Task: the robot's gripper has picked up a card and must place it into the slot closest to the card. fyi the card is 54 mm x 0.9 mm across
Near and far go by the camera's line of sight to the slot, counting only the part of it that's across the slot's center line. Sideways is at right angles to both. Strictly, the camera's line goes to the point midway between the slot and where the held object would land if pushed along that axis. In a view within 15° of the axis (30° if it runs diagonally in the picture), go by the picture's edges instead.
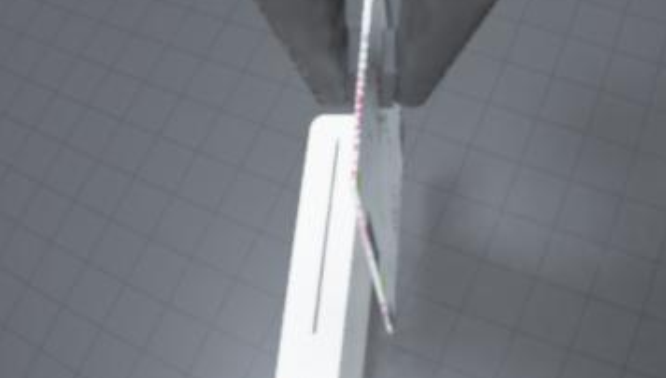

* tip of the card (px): (396, 227)
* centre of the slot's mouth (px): (326, 231)
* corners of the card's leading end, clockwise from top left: (400, 137), (403, 137), (392, 326), (388, 326)
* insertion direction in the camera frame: [0.14, 0.50, 0.85]
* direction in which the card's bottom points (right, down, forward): [0.09, 0.53, 0.84]
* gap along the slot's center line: 3.7 mm
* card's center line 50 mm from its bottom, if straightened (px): (370, 141)
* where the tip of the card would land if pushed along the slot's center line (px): (398, 232)
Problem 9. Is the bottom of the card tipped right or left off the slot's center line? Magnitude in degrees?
left, 3°
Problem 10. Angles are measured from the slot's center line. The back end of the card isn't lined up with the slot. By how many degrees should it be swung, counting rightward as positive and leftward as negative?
-3°
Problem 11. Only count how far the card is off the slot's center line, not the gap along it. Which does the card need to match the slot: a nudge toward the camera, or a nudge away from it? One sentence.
It needs a nudge away from the camera.
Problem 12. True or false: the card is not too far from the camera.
True
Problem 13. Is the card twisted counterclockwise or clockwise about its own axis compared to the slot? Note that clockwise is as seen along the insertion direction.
counterclockwise
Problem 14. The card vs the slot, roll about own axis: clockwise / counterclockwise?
counterclockwise
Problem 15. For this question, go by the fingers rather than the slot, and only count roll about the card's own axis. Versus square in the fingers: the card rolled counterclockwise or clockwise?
clockwise
